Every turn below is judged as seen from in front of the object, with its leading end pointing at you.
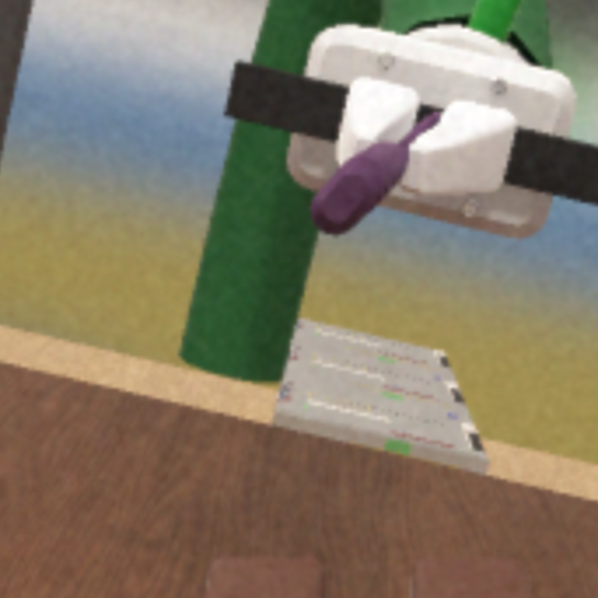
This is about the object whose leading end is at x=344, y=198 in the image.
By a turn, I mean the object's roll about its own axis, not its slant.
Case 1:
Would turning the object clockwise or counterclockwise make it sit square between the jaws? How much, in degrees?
27.1° counterclockwise
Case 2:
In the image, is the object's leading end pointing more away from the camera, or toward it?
toward
